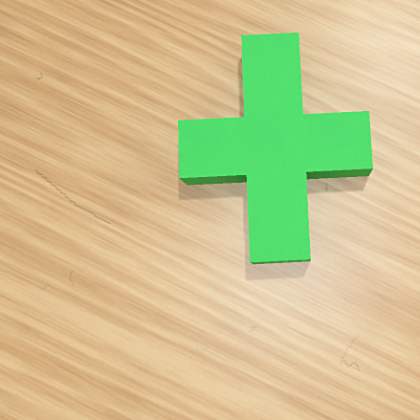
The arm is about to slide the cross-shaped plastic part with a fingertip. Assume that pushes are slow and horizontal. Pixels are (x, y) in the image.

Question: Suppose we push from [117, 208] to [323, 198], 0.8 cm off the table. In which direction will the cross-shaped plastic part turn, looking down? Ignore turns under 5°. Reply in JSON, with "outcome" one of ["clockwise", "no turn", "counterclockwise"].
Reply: {"outcome": "counterclockwise"}
